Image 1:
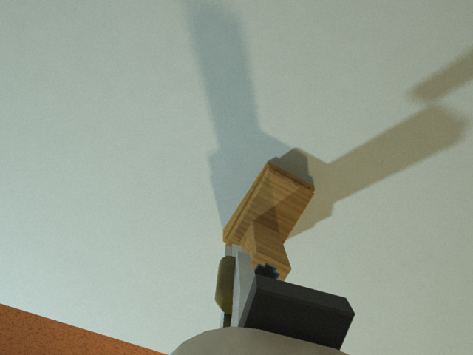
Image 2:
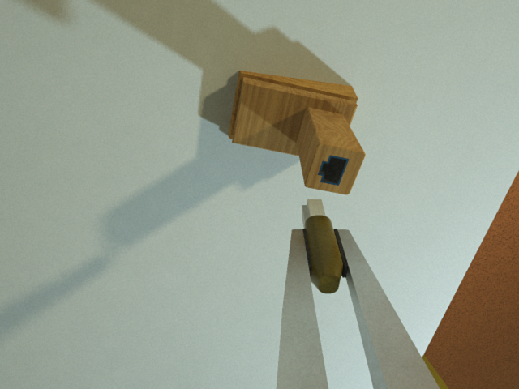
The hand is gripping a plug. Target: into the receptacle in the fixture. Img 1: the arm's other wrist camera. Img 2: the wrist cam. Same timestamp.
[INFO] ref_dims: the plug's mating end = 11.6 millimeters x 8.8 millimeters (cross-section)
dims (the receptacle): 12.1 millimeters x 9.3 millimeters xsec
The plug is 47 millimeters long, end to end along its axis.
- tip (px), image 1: [233, 253]
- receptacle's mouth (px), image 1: [265, 275]
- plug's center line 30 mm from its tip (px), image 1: [233, 283]
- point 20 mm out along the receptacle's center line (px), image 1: [269, 296]
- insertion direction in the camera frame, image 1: [0.00, -0.22, 0.98]
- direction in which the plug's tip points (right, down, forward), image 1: [0.00, -0.22, 0.98]
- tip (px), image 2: [313, 209]
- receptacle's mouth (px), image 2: [334, 170]
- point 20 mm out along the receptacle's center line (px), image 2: [343, 194]
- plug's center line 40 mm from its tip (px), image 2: [325, 269]
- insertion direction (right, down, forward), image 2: [0.01, -0.53, 0.85]
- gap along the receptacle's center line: 0.2 mm
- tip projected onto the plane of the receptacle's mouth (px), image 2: [313, 209]
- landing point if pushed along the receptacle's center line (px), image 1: [233, 253]
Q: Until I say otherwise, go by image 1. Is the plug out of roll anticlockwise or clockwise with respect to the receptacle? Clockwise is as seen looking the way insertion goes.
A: anticlockwise
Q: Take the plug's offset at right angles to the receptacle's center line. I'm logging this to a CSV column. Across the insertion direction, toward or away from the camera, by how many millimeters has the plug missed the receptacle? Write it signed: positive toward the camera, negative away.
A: 14.6
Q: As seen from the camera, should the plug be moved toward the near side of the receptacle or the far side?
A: far
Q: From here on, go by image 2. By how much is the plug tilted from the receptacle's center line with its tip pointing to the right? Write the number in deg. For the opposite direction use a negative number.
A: 0
